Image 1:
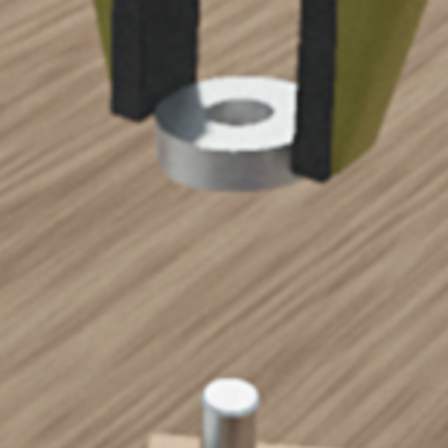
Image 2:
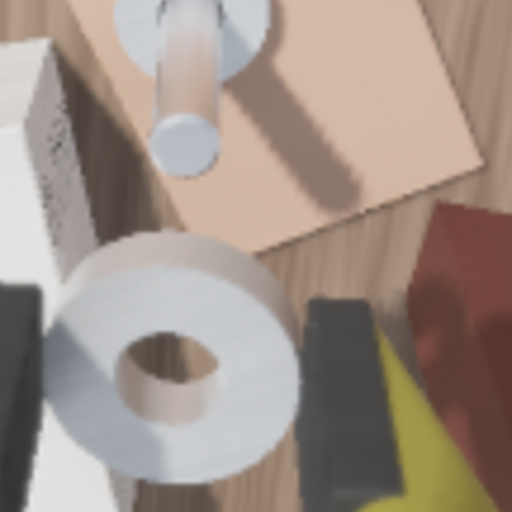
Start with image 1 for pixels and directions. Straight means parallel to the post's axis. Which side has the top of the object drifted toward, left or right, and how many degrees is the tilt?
Left, 4°
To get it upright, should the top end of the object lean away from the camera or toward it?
toward
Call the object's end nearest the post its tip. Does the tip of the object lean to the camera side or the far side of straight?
It leans to the camera side, by 2°.
